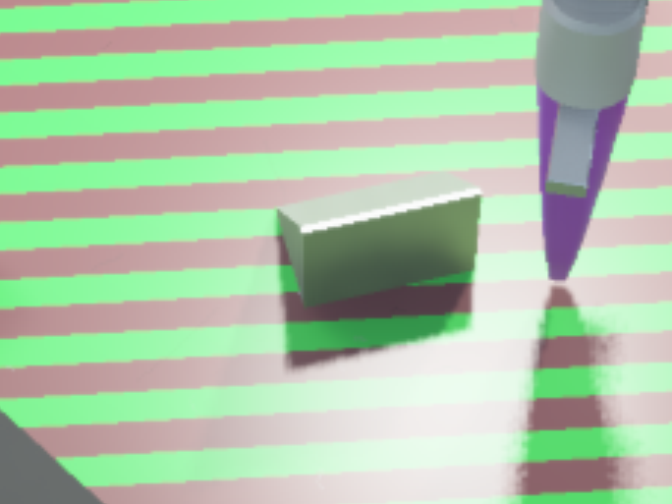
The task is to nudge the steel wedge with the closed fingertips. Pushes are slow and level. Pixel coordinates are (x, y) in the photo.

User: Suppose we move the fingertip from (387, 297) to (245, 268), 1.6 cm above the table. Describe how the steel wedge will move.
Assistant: It slides, and turns clockwise by about 20° (seen from above).
